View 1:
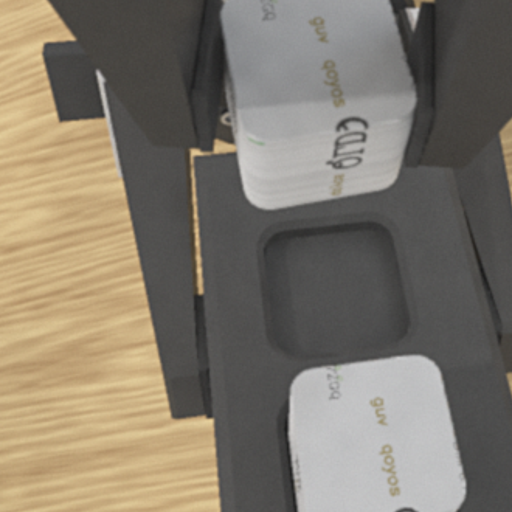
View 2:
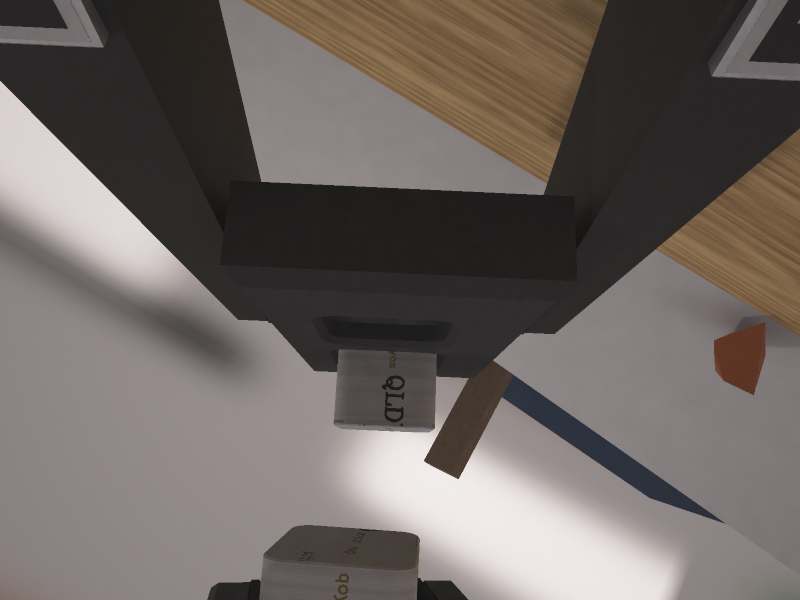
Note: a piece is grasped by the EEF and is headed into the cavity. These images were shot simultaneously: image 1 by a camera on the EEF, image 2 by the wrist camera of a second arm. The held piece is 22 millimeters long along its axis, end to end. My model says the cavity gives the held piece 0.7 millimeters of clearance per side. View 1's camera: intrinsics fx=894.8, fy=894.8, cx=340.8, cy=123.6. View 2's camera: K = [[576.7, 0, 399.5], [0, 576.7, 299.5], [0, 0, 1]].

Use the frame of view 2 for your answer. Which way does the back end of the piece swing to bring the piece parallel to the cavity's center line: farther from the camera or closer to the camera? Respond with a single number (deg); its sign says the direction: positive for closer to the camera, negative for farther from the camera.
6

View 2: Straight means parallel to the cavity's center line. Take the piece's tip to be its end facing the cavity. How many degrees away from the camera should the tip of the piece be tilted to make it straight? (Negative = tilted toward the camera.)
6°

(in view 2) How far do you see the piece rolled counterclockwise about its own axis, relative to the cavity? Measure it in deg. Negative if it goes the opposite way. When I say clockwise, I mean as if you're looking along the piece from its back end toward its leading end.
4

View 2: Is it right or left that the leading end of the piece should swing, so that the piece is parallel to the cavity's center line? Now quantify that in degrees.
0 degrees

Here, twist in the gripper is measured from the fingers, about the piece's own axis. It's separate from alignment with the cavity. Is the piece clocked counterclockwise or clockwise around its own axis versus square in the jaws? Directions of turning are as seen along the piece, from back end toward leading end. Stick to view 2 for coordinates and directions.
Counterclockwise

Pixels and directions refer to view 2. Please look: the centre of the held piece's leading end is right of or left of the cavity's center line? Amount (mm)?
Left, 5.0 mm

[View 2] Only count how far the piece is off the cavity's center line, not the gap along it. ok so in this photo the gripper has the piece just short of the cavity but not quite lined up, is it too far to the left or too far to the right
too far to the left

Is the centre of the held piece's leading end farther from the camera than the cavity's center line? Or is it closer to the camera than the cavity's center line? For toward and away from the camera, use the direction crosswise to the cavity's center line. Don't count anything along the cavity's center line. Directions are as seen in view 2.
Closer

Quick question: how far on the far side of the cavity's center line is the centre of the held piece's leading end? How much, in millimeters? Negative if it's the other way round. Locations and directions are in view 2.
-8.8

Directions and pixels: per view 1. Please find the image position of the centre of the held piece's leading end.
x=311, y=131

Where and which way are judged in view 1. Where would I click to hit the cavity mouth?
x=336, y=282

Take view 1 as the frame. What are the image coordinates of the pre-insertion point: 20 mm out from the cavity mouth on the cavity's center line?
x=342, y=232

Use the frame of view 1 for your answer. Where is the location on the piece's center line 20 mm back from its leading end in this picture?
x=316, y=61

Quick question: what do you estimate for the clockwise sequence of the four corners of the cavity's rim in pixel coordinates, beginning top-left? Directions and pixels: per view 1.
x=261, y=229, x=389, y=215, x=415, y=338, x=276, y=356

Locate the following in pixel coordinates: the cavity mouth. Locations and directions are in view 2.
x=387, y=334

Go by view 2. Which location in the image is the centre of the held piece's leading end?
x=347, y=543

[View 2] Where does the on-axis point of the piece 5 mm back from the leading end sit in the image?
x=345, y=575

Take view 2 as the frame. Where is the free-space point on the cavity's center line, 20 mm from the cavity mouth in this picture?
x=381, y=437

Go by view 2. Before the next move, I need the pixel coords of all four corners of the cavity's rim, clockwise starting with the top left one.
x=316, y=316, x=457, y=323, x=444, y=348, x=330, y=343

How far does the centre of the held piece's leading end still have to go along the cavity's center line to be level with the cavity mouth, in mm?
37.6 mm

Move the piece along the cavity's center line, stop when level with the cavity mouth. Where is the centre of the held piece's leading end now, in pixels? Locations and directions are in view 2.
x=361, y=323

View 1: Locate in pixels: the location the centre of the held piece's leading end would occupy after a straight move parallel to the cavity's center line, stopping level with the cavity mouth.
x=304, y=241
